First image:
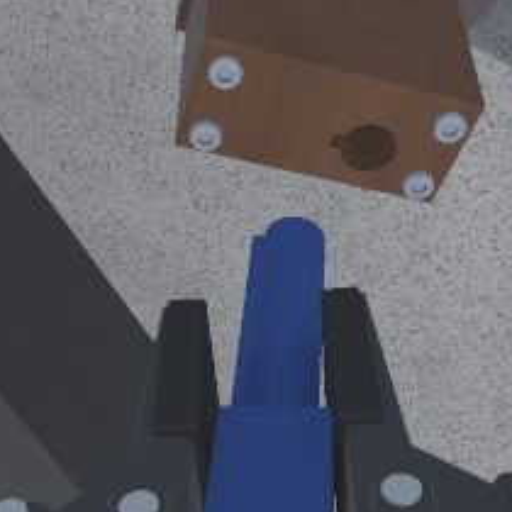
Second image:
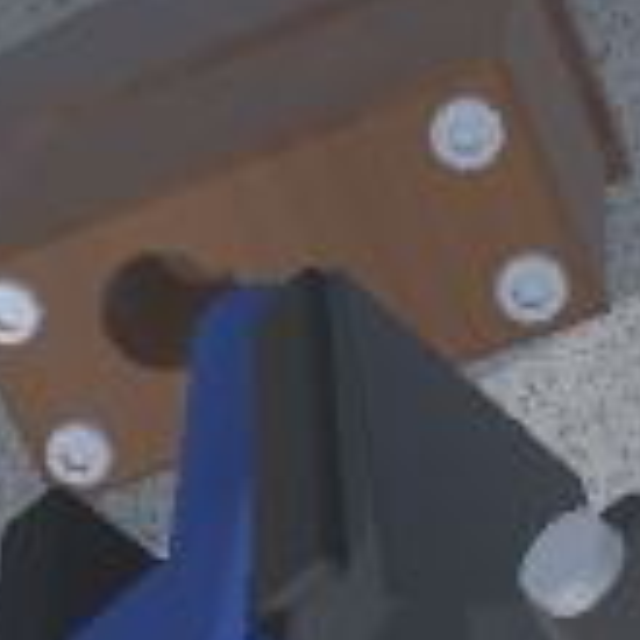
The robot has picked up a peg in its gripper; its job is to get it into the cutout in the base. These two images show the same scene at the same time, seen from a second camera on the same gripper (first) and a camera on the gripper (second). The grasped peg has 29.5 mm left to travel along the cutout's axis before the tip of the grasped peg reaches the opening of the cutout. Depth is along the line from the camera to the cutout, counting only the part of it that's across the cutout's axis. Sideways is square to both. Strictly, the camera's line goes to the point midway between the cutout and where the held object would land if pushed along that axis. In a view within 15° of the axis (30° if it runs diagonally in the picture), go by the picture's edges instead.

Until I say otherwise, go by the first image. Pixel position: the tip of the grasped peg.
(294, 239)
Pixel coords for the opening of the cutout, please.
(368, 148)
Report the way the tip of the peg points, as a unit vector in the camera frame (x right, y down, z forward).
[0.09, -0.68, 0.73]
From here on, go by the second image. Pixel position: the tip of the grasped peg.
(265, 345)
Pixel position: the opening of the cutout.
(163, 312)
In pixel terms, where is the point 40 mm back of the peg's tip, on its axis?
(254, 582)
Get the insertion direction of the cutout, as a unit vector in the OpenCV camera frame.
[0.14, -0.39, 0.91]
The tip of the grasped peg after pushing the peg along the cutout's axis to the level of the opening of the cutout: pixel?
(306, 230)
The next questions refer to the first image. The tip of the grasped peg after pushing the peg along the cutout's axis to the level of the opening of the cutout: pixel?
(291, 140)
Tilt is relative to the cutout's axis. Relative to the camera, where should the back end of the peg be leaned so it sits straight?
Away from the camera
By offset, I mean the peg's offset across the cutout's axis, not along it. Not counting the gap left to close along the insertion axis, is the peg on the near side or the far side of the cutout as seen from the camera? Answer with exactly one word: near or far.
near
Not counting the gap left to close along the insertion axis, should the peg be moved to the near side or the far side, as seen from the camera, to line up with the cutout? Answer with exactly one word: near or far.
far
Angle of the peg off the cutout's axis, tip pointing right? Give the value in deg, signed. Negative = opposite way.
+4
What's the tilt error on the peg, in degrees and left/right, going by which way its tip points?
4° right
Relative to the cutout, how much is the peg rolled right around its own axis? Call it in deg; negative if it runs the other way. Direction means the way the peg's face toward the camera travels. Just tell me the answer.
-20
